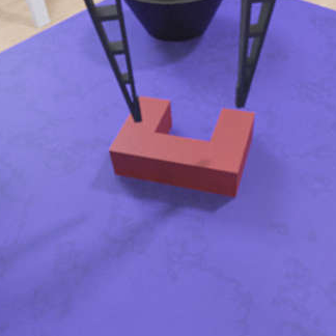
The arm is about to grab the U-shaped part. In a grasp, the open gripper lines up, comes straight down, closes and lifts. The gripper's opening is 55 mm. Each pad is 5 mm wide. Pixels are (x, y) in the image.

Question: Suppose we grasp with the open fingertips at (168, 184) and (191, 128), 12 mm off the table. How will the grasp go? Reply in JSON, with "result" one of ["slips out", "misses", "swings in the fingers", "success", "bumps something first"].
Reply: {"result": "success"}
